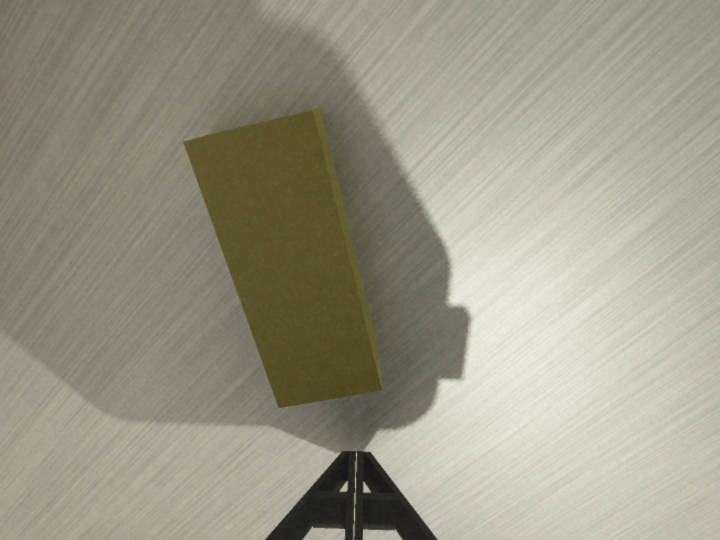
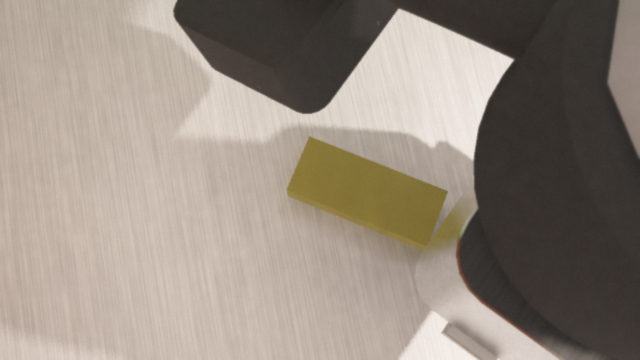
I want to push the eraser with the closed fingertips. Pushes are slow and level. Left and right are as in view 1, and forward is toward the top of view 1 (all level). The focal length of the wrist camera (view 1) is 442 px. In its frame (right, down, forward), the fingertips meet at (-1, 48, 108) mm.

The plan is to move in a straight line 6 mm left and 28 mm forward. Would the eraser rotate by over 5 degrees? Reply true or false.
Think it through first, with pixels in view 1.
The push goes from (356, 465) to (328, 369).
In view 1, it goes mostly up.
The center of mass is at (298, 267).
The push's line passes through the center of mass.
Pushing up, through the center of mass, slides it with almost no turn.
Answer: false

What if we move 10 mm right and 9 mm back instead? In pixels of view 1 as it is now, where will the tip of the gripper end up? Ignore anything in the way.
(395, 492)
